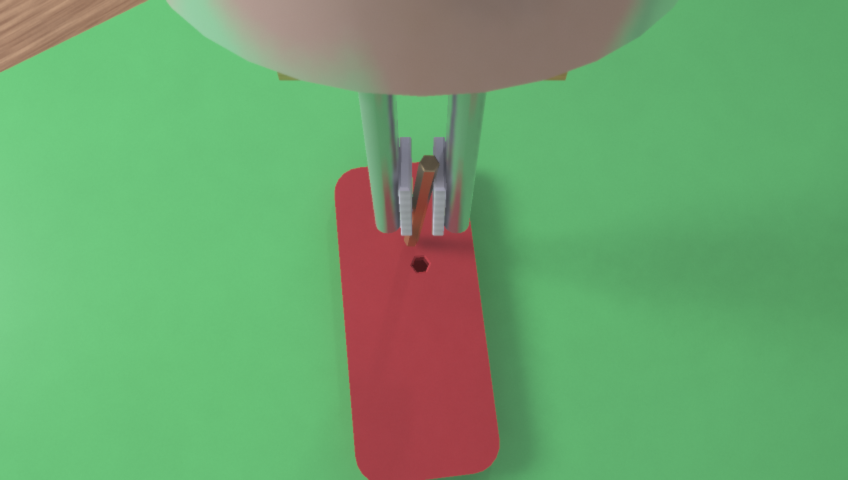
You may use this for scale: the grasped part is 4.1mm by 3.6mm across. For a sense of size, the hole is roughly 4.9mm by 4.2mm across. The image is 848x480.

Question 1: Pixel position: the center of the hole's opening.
(420, 264)
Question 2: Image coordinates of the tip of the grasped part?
(411, 240)
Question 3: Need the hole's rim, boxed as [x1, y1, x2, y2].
[412, 256, 428, 272]
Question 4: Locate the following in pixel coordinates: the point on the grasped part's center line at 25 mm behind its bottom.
(418, 211)
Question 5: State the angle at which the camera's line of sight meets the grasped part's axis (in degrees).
17°
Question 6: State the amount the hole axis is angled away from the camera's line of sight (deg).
12°
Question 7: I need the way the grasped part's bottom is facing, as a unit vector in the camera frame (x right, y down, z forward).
[-0.08, 0.28, 0.95]
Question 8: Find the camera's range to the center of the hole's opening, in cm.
16.7 cm
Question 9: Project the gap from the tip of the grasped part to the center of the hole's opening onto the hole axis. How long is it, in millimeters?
Can't tell exactly from nearly end-on: about 0 to 6 mm. A look from the side would help.
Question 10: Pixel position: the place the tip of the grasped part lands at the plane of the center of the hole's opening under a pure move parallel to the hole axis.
(410, 241)
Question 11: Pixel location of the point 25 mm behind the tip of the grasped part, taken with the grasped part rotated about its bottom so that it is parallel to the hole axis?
(413, 216)
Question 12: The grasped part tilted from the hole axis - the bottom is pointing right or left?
Left
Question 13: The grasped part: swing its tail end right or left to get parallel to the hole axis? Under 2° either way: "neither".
Left
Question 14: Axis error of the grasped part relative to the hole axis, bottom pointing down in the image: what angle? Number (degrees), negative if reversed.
3
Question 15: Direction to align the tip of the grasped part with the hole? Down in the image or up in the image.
Down
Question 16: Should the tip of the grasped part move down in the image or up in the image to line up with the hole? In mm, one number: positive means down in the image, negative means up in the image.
6.4
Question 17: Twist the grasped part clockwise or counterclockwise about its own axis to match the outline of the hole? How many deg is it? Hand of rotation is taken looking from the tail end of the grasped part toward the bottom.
Counterclockwise, 7°
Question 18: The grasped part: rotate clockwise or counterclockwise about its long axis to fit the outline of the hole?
Counterclockwise
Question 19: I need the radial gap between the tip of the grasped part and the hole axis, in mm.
7.0 mm
